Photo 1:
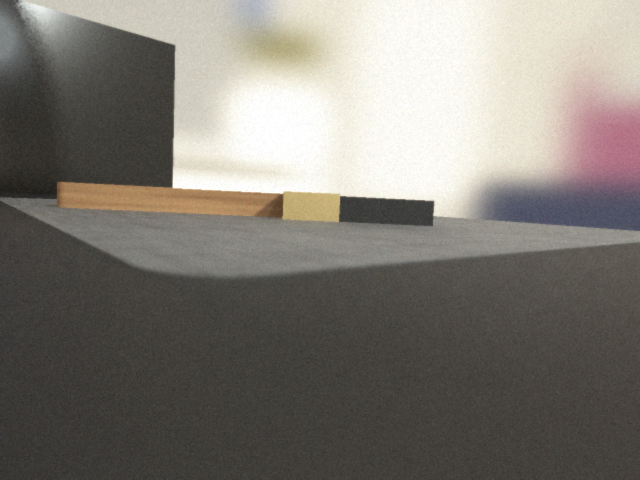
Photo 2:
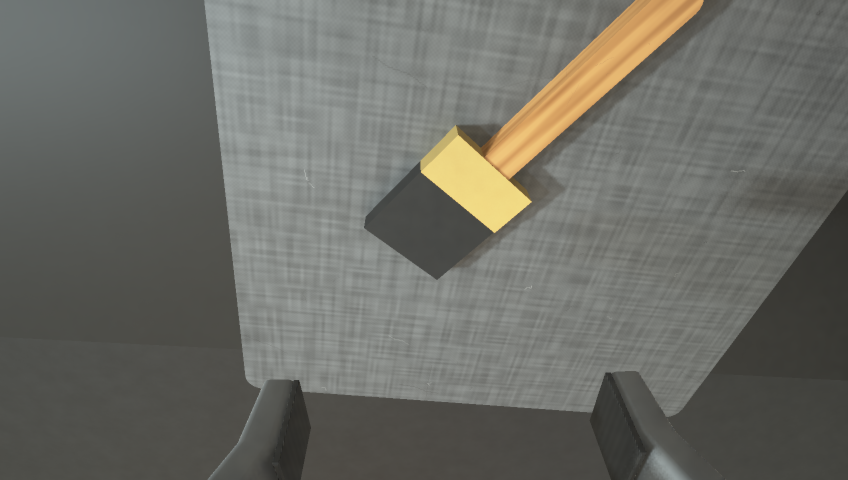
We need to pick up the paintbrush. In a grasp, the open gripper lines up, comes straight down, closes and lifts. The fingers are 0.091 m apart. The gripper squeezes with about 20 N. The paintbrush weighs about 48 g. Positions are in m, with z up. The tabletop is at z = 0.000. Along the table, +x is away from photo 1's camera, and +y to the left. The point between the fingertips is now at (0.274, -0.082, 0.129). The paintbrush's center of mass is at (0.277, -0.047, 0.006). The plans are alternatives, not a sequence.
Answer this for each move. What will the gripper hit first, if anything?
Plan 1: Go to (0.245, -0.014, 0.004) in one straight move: The paintbrush
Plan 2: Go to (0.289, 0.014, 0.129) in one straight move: Nothing
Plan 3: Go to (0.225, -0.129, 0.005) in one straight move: The paintbrush
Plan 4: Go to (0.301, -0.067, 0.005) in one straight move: The paintbrush
